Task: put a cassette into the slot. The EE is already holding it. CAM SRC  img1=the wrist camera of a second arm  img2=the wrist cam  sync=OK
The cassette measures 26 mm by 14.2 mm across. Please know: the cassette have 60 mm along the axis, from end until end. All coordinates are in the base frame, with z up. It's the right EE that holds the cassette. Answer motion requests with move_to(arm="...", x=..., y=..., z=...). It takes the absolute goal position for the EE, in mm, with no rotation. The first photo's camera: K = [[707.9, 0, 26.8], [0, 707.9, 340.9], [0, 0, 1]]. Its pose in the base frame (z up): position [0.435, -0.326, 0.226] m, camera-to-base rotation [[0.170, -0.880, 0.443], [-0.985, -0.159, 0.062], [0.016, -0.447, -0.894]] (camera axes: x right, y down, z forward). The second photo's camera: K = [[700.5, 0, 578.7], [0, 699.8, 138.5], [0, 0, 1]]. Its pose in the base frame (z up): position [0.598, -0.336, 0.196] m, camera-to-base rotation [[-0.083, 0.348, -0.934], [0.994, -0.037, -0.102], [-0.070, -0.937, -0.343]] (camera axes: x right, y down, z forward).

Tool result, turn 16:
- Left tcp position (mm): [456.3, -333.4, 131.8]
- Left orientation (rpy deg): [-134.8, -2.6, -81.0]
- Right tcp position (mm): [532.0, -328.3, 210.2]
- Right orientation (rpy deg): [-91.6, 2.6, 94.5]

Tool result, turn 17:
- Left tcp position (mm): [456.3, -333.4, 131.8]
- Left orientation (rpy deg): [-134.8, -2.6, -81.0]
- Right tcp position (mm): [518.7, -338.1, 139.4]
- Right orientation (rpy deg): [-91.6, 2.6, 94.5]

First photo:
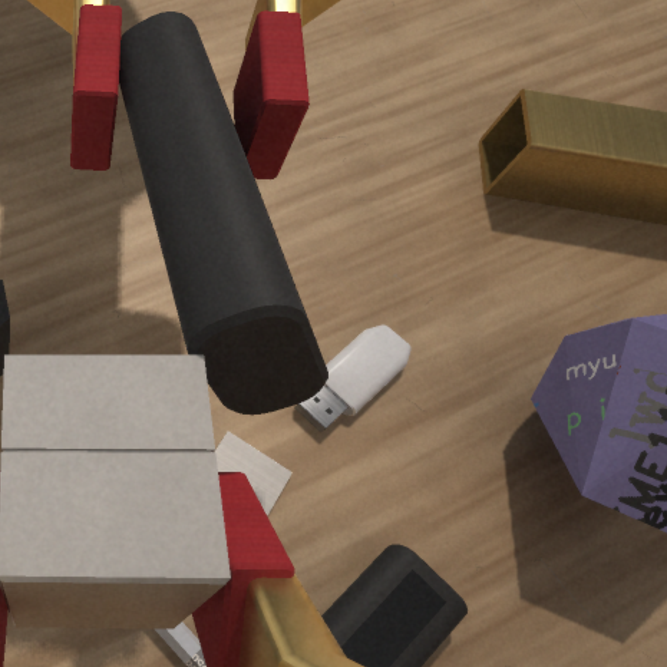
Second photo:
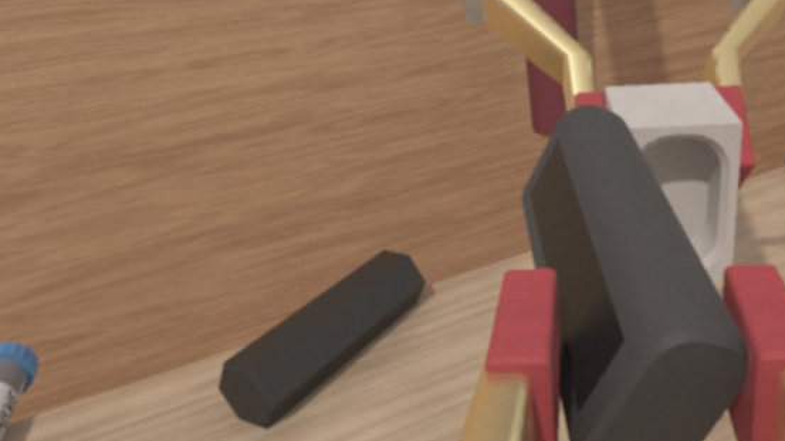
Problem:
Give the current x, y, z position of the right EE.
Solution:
[518.7, -338.1, 139.4]

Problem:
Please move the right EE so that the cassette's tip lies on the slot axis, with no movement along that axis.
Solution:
move_to(arm="right", x=515.1, y=-318.5, z=127.4)
